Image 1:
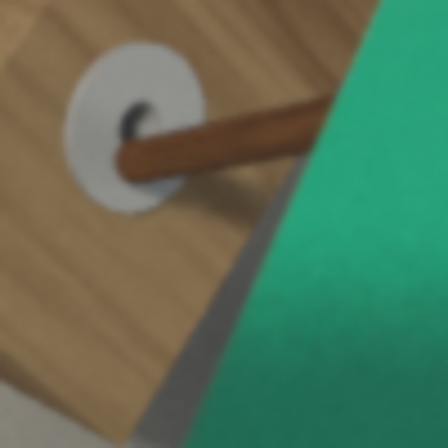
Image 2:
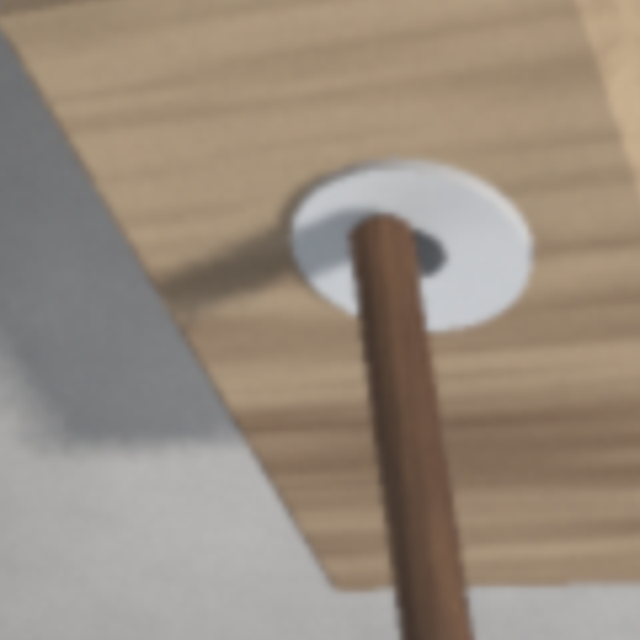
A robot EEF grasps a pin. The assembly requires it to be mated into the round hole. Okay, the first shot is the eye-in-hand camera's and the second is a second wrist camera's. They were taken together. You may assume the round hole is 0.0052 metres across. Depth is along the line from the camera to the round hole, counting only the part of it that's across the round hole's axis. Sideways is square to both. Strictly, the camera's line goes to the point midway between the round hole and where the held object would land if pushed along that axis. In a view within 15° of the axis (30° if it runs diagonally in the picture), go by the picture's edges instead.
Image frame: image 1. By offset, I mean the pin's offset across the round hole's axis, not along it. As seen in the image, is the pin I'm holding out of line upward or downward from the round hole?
downward
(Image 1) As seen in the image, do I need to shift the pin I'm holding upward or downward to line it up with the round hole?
upward
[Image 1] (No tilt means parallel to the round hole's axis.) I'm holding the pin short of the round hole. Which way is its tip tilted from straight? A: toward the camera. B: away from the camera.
B
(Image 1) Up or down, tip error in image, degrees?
Down 15°
